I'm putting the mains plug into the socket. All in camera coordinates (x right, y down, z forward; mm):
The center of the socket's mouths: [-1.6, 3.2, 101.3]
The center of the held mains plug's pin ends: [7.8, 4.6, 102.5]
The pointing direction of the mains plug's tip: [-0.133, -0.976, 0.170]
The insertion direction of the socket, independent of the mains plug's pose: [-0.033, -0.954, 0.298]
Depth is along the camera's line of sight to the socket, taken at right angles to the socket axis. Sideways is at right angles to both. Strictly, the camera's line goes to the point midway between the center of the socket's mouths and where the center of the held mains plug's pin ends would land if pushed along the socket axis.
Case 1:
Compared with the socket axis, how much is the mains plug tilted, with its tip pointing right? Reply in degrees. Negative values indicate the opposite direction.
-5
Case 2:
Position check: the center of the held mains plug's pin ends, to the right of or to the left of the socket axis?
right
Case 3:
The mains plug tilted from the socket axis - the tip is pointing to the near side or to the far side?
near side
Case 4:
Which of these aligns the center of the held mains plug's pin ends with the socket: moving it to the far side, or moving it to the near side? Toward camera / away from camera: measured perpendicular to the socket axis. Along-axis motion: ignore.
near side
